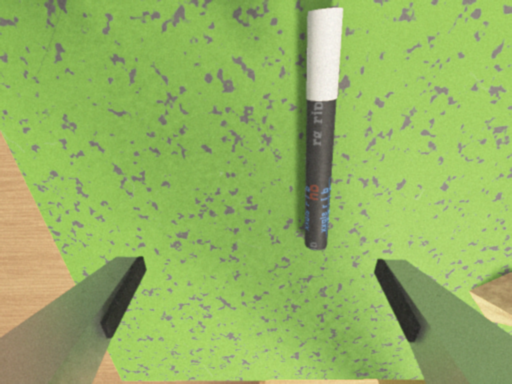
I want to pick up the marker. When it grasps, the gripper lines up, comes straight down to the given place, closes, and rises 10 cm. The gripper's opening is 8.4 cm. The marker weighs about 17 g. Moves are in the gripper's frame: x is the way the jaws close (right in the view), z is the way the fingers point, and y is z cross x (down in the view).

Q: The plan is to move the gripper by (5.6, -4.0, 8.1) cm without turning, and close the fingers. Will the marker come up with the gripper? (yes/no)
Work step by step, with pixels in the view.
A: Open fingertips: (286, 106) and (438, 107)
Their height above the table: 0.7 cm
Way in: clear.
The fingers overlap it by 0.9 cm from their tips.
Width at the pads: 1.6 cm
Once gripped, the pads press on it about 5° from head-on.
Weight: about 17 g
Center of mass: (319, 149), 2.5 cm horizontally from the middle of where it's gripped
The pads can hold that.
Answer: yes

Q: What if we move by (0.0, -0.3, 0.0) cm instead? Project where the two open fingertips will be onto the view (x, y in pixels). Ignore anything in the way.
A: (143, 255) and (376, 257)

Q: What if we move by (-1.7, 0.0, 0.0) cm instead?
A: (100, 262) and (328, 264)
